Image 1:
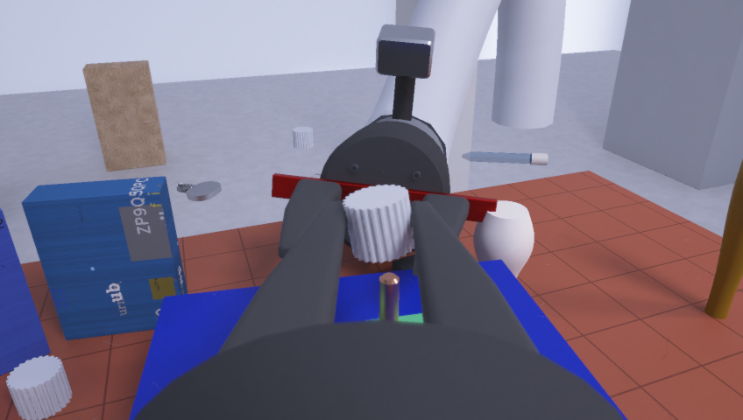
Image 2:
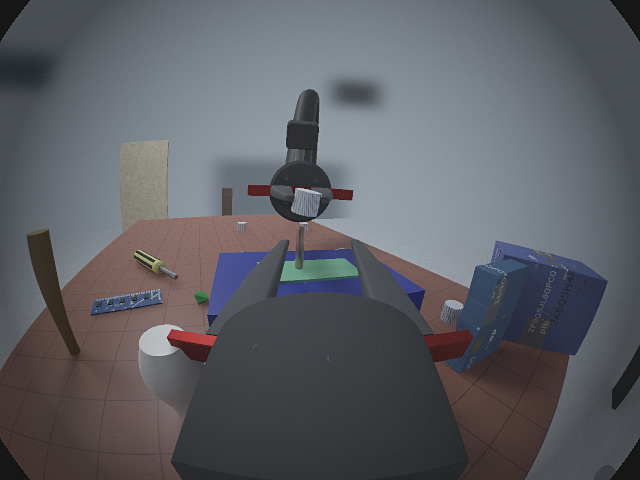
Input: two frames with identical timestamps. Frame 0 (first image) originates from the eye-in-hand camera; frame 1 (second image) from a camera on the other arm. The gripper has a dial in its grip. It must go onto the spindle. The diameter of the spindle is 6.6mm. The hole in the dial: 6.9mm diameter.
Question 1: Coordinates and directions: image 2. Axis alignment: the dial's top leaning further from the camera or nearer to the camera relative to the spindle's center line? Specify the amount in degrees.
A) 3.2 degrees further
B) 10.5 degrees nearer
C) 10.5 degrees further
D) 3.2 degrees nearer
D
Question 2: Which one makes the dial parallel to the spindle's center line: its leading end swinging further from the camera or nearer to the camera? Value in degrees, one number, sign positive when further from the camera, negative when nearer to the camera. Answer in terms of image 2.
-3.2
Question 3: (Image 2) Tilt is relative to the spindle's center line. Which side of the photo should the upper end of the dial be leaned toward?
The left.
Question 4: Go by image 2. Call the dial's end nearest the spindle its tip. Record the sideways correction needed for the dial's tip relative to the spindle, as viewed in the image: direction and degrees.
Right, 9.7°
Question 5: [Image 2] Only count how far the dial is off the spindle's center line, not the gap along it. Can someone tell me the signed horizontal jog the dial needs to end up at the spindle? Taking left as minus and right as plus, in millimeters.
-1.6 mm
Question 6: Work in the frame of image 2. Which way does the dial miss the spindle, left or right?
right
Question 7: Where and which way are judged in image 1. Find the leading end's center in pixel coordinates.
(384, 247)
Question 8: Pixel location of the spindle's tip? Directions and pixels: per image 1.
(389, 276)
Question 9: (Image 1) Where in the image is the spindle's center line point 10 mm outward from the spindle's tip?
(389, 250)
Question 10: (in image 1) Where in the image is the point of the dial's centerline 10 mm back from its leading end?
(379, 218)
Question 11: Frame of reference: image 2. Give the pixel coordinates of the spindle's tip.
(300, 227)
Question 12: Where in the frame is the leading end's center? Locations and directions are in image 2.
(303, 213)
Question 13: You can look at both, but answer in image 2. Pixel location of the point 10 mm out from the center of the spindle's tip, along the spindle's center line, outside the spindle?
(301, 214)
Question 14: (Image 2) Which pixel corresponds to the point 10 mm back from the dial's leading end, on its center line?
(306, 200)
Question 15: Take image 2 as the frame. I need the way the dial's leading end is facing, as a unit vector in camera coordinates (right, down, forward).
[-0.24, 0.93, 0.29]
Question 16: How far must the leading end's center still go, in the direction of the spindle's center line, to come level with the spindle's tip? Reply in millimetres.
11.1 mm
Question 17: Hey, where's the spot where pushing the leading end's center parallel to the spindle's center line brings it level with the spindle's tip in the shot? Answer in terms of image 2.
(302, 227)
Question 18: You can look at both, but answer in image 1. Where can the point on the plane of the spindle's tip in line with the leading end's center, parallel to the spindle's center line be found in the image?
(384, 276)
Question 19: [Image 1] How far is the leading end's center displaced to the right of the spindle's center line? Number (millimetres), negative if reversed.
-1.6
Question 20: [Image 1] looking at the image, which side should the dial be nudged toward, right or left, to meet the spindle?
right
